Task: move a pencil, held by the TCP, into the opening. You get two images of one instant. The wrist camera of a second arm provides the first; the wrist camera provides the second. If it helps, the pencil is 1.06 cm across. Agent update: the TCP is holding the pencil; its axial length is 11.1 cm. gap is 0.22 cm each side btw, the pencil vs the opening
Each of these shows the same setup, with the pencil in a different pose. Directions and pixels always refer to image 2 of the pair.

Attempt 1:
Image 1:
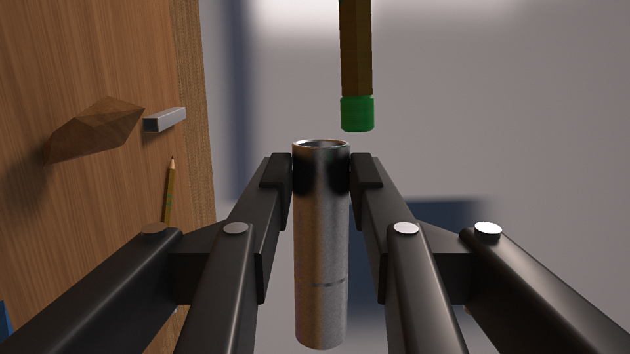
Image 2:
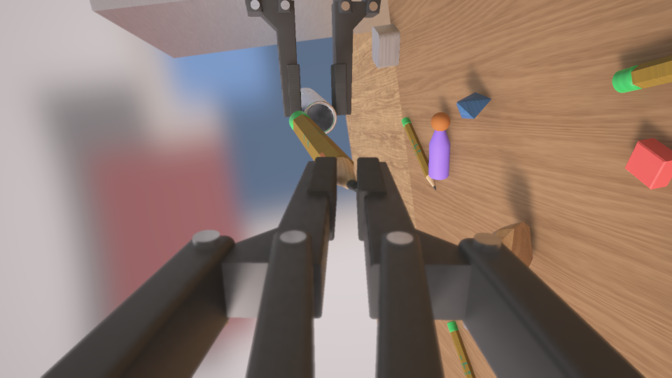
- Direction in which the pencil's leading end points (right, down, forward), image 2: [-0.24, -0.32, 0.92]

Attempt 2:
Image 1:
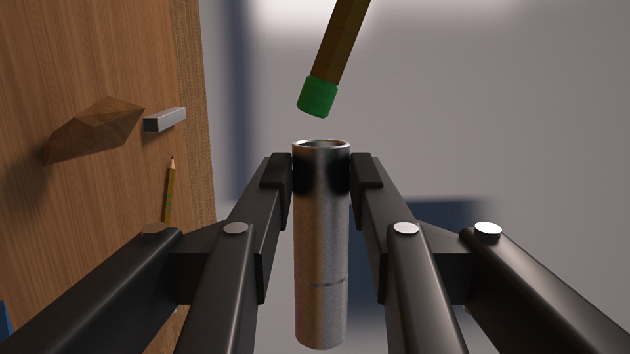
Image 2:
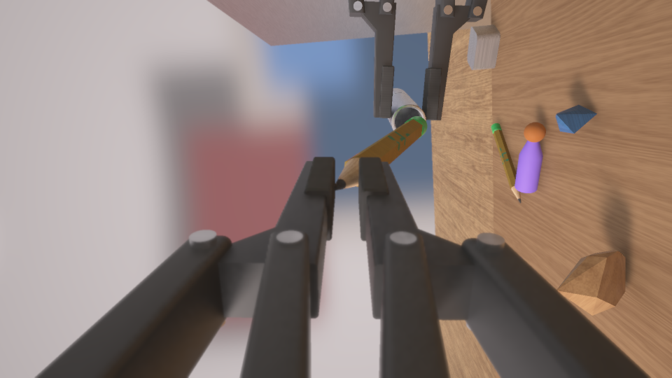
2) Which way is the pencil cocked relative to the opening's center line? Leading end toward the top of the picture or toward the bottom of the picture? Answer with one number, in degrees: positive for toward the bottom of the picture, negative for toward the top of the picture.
2
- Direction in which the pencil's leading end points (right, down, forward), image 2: [0.37, -0.28, 0.88]

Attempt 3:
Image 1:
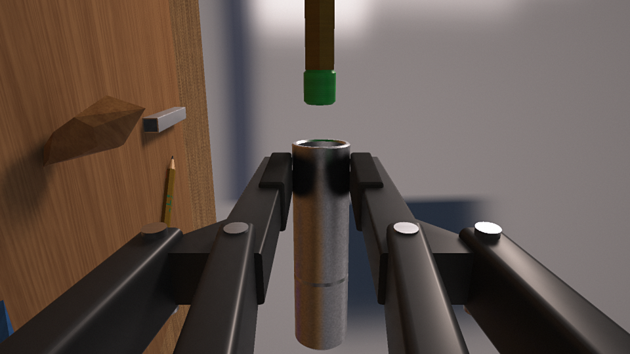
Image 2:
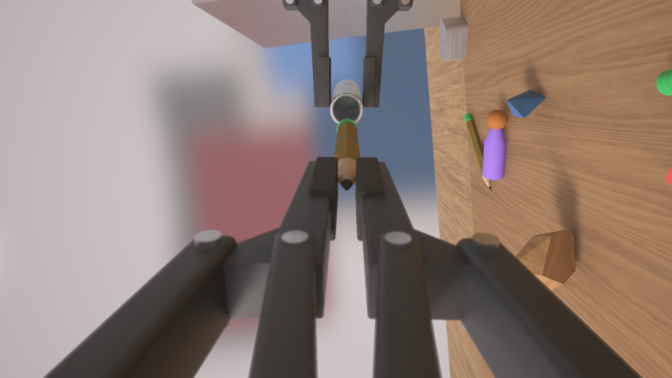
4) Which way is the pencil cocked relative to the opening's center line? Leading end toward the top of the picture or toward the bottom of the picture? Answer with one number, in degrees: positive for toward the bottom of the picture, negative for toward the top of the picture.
4
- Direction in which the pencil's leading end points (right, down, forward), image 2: [0.01, -0.28, 0.96]

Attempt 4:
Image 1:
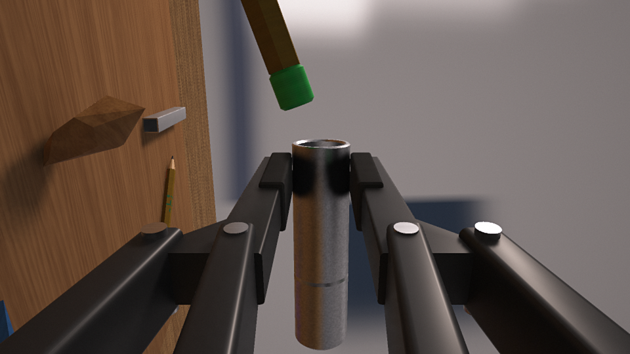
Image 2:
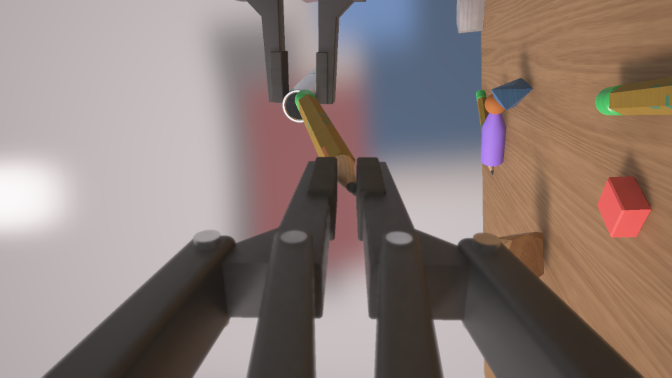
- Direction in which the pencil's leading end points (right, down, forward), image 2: [-0.21, -0.42, 0.88]
